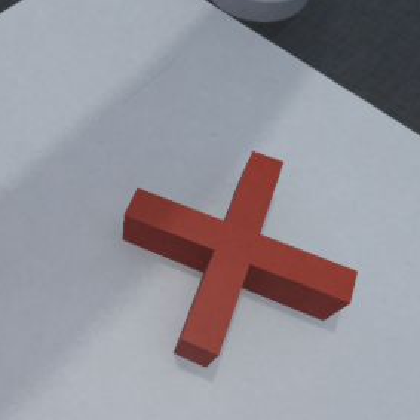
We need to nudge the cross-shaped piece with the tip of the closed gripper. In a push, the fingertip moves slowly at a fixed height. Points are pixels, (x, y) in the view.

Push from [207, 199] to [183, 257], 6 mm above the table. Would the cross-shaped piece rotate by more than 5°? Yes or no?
Yes
